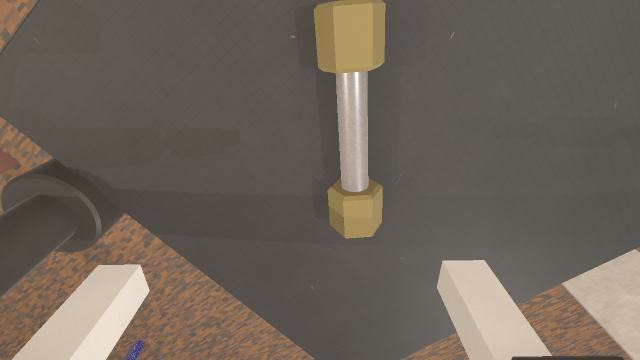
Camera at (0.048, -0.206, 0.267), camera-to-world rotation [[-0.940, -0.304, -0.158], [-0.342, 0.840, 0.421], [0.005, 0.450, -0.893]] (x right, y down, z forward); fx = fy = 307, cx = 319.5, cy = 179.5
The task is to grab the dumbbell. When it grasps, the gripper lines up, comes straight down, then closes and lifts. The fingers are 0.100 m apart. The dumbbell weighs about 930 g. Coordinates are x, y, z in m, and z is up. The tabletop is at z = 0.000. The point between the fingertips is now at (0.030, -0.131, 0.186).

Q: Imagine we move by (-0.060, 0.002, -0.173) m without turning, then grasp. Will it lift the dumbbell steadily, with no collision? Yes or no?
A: No

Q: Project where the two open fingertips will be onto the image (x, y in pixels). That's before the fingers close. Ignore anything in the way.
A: (314, 151) and (427, 149)

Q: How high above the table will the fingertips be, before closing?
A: 0.013 m
